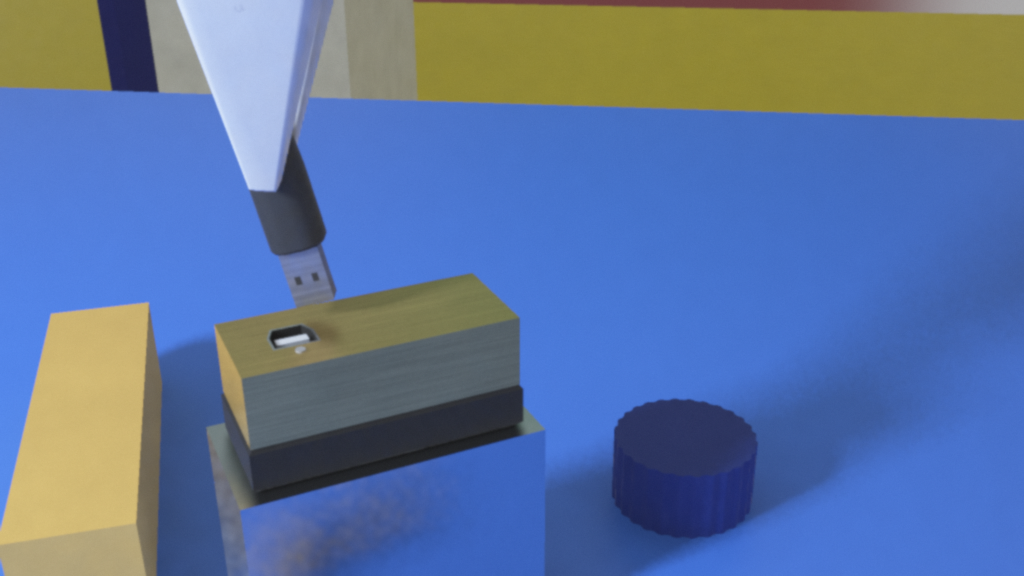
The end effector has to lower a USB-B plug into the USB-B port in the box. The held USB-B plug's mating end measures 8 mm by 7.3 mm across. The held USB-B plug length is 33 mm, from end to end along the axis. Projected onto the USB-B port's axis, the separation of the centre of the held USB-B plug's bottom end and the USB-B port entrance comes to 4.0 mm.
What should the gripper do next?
Tilt the USB-B plug's tail end 12° right and 5° towards the camera, pivoting on its bottom. Turn it 23° counterclockwise, as seen from its tail end. Shift the USB-B plug 6.0 mm left and 8.5 mm towards the camera. Then slide it straight in.
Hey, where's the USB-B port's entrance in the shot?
[291, 336]
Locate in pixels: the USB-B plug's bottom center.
[317, 297]
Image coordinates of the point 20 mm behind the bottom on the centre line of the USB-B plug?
[287, 207]
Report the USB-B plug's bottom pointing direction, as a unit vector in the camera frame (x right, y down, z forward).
[0.23, 0.89, 0.39]
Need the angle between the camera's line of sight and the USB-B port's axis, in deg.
63°
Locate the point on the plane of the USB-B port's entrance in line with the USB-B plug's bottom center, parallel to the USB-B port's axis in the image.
[319, 314]
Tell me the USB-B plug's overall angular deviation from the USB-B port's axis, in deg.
13°
